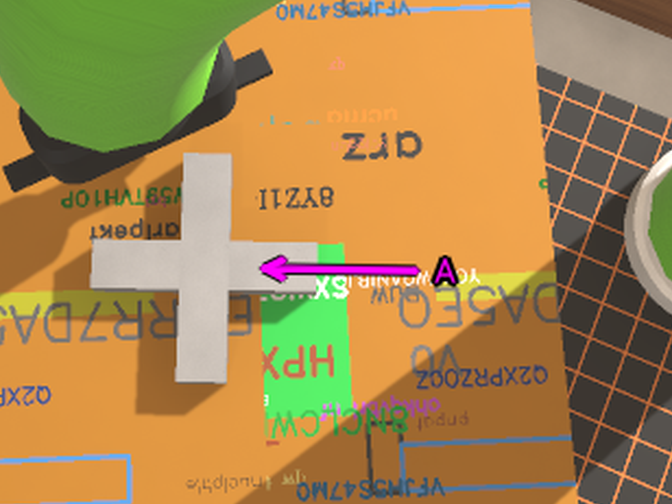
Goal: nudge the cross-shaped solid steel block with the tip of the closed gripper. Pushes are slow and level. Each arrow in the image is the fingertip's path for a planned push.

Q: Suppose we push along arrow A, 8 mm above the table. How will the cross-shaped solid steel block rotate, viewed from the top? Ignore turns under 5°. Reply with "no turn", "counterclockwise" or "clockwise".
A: no turn
